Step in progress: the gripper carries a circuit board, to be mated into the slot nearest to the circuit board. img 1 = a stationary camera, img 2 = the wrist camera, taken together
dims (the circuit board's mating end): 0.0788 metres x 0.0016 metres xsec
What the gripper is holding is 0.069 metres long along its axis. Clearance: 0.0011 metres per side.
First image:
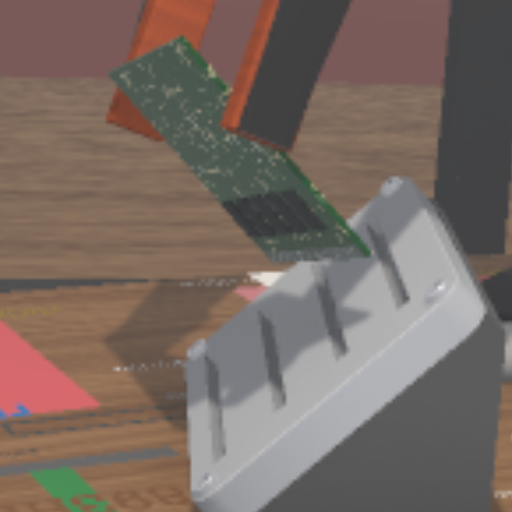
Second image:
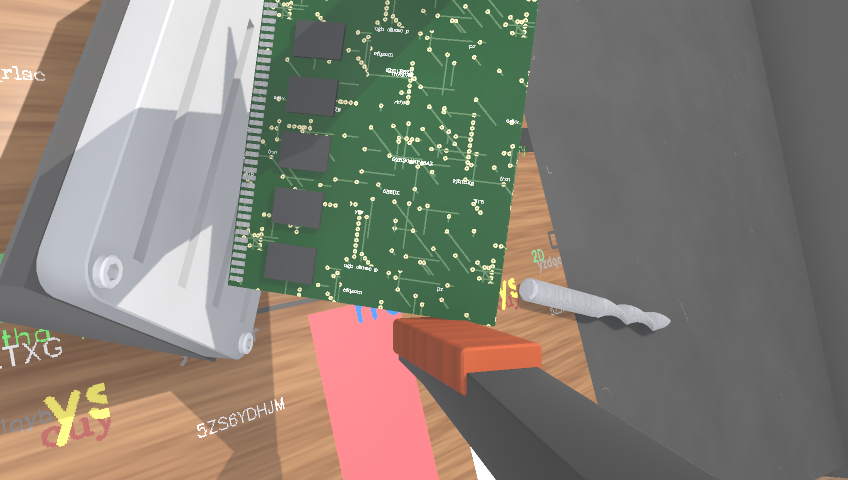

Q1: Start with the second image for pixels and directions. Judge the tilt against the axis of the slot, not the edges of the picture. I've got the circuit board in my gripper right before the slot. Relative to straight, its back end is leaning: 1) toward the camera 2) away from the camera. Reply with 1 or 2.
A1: 1
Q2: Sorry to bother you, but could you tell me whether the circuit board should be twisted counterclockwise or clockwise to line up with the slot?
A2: Clockwise
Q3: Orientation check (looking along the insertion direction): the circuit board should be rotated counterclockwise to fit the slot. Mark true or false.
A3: False
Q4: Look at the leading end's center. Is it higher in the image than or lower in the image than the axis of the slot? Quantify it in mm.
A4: higher, 2.9 mm
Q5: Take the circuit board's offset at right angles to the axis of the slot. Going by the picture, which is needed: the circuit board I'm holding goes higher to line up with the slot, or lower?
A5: lower
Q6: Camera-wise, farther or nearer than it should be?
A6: Nearer
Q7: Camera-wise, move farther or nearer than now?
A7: Farther
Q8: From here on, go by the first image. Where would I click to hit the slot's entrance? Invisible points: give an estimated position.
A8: (328, 304)
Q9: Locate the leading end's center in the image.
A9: (319, 259)
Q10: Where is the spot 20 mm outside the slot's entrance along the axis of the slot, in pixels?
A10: (276, 247)
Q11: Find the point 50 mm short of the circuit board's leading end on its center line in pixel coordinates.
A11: (190, 111)
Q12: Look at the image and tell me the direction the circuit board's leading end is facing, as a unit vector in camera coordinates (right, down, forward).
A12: [0.66, 0.75, 0.06]
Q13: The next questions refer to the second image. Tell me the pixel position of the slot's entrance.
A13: (220, 142)
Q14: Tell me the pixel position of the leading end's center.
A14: (248, 132)
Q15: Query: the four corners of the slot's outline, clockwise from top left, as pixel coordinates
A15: (249, 17), (254, 27), (185, 289), (177, 284)
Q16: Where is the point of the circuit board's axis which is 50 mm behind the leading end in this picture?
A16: (440, 154)
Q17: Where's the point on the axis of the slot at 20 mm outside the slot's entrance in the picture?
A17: (291, 145)
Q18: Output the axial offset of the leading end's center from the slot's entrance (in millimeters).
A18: 10.5 mm
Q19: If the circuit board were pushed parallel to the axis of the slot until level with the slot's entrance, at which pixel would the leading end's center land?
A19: (209, 130)
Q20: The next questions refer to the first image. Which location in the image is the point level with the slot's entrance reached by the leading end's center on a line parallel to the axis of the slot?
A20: (346, 289)
